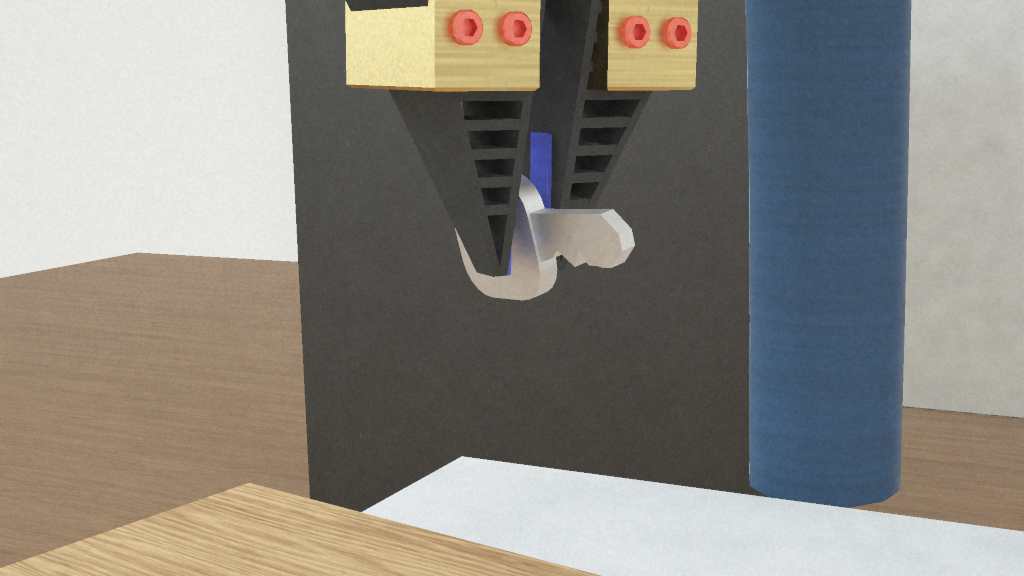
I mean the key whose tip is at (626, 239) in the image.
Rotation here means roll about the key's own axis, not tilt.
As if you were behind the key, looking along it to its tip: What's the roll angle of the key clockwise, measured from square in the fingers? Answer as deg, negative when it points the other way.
13
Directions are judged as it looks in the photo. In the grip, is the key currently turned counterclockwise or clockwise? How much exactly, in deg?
counterclockwise, 13°
